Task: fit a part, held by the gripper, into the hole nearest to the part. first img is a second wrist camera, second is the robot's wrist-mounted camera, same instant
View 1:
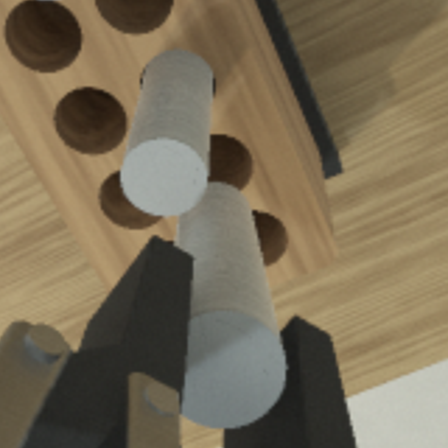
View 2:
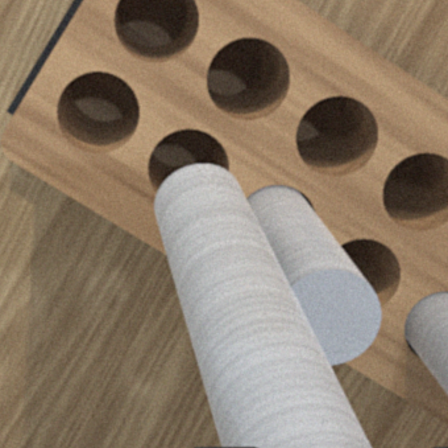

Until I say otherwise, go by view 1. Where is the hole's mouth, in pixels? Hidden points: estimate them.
(217, 166)
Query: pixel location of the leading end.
(215, 218)
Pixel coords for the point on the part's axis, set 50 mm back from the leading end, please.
(218, 279)
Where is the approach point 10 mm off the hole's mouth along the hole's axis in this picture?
(217, 183)
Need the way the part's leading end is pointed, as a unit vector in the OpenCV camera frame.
[-0.02, -0.24, 0.97]
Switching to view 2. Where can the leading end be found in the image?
(198, 203)
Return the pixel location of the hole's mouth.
(188, 169)
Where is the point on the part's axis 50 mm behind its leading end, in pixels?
(268, 381)
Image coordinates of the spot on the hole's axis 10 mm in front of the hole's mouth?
(191, 179)
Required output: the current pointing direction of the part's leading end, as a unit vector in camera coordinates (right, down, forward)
[-0.13, -0.45, 0.88]
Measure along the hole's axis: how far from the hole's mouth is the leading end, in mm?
28 mm
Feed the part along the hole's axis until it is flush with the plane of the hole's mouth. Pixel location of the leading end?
(188, 168)
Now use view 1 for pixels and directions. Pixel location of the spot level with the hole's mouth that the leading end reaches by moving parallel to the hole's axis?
(217, 167)
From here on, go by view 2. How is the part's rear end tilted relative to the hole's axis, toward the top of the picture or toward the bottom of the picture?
Down
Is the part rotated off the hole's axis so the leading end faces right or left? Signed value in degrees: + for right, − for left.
-8
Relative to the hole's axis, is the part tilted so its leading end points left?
Yes
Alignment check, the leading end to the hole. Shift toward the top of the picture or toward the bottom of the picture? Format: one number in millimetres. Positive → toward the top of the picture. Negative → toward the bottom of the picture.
0
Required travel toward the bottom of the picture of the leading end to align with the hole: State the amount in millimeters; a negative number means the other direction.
0
